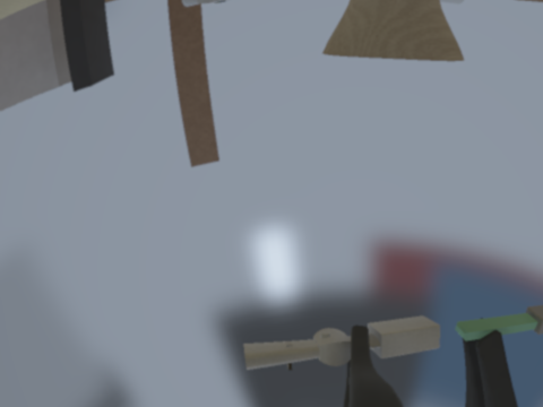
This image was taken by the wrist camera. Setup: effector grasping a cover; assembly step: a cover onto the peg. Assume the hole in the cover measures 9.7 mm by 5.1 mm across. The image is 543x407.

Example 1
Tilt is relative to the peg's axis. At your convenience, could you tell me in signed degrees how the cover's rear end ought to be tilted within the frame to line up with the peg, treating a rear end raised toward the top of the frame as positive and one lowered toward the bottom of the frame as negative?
+3°

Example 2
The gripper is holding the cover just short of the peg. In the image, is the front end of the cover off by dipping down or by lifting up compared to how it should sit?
up

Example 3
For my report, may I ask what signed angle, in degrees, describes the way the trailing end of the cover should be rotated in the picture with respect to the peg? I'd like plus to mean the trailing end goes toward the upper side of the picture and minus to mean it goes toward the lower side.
+3°

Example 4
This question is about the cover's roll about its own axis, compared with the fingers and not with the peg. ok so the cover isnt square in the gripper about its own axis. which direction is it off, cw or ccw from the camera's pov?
ccw

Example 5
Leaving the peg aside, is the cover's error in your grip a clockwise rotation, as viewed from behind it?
No

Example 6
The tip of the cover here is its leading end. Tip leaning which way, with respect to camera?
Toward the camera.

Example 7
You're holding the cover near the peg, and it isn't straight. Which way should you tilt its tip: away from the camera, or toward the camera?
away

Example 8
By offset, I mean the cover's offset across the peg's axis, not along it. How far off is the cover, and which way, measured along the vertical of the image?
1.5 mm toward the top

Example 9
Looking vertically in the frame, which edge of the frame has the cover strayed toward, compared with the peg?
The top edge

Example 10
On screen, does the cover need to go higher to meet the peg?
No

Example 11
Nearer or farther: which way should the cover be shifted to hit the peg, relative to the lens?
Farther

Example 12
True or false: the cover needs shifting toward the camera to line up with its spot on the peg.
False

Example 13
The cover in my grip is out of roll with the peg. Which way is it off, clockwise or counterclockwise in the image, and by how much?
Counterclockwise, by 17°.
